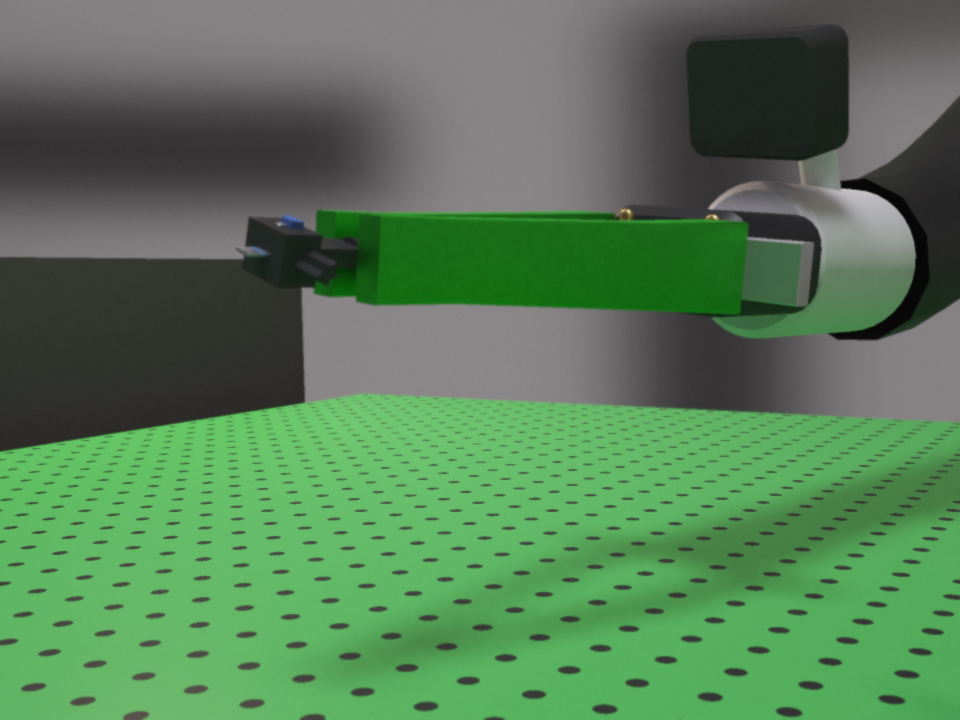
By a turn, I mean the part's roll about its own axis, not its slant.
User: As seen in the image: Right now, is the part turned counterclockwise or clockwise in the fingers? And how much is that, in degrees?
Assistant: Clockwise, 10.8°
